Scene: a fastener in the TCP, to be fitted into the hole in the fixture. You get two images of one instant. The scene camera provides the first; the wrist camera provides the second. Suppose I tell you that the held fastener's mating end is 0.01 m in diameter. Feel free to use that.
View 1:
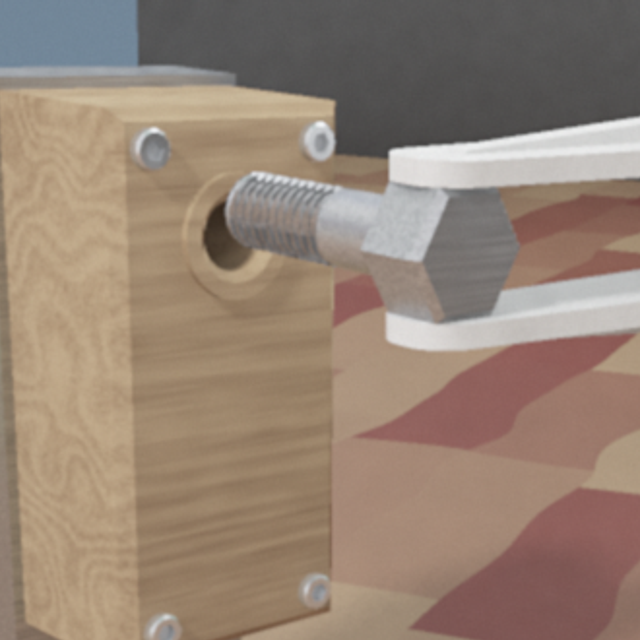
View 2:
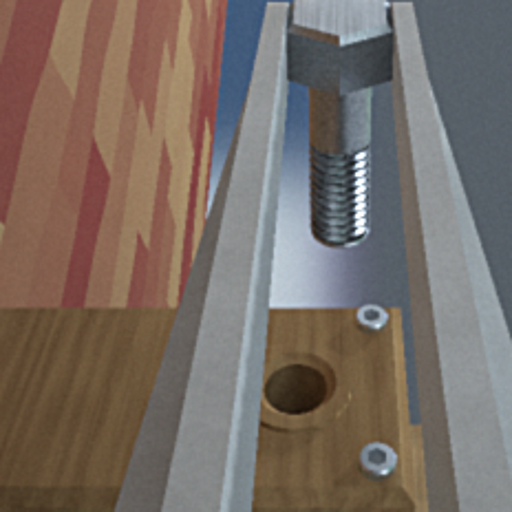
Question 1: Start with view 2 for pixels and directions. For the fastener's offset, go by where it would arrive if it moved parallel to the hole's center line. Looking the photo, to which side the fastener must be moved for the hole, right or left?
Left

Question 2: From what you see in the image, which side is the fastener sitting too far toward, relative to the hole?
The right

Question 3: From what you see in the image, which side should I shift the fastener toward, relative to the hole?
The left

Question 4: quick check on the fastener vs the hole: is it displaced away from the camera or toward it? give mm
away from the camera, 12.6 mm
